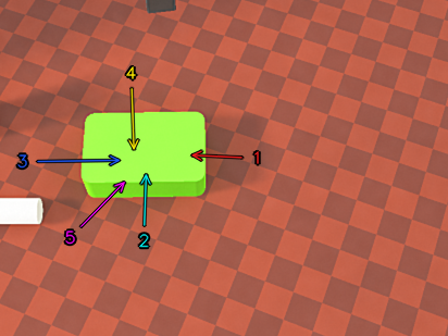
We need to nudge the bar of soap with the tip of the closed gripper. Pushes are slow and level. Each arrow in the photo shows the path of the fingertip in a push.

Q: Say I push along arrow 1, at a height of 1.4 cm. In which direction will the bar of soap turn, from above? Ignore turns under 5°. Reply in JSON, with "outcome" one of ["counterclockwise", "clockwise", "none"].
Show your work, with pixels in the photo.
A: The push goes from [241, 157] to [192, 155].
In the photo, it goes mostly left.
The center of mass is at [145, 154].
The push's line passes through the center of mass.
Pushing left, through the center of mass, slides it with almost no turn.
Answer: {"outcome": "none"}
